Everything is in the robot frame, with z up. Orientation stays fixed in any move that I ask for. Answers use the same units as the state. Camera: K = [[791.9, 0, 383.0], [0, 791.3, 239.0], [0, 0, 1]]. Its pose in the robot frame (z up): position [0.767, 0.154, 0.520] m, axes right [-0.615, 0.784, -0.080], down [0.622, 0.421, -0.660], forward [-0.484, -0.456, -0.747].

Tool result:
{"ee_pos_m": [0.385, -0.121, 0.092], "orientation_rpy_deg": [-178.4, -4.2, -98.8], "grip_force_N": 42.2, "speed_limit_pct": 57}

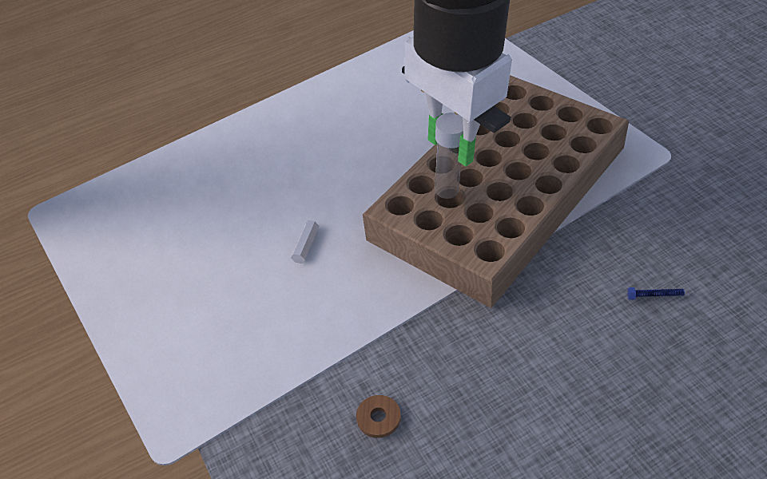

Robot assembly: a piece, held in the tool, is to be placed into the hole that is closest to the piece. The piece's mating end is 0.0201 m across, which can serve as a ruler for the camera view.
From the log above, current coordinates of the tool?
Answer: [0.385, -0.121, 0.092]

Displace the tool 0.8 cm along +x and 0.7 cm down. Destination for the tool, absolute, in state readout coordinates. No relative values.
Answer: [0.393, -0.121, 0.085]
